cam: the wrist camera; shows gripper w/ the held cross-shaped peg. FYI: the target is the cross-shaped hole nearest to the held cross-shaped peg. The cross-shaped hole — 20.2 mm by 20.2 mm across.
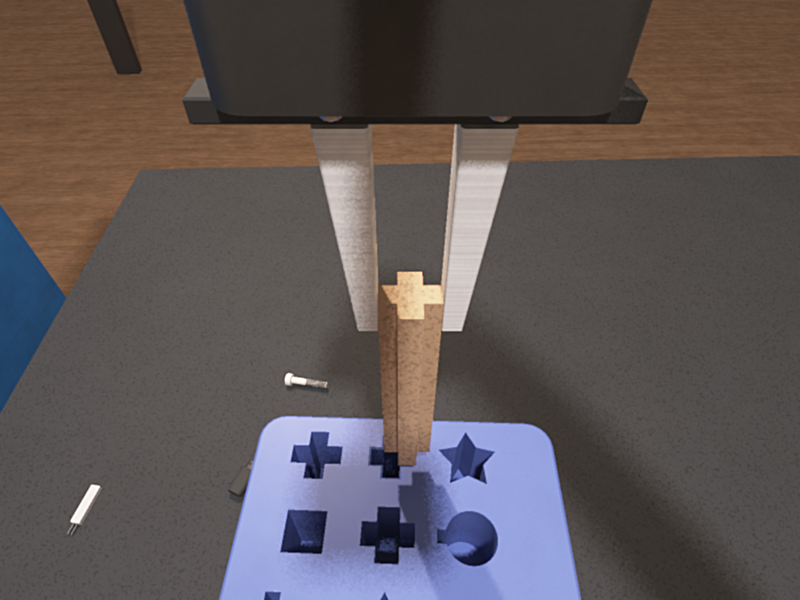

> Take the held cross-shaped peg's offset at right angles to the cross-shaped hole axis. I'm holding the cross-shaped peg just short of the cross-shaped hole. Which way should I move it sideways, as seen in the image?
Left.
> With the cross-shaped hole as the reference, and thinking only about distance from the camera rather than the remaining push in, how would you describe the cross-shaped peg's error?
Closer to the camera than the target
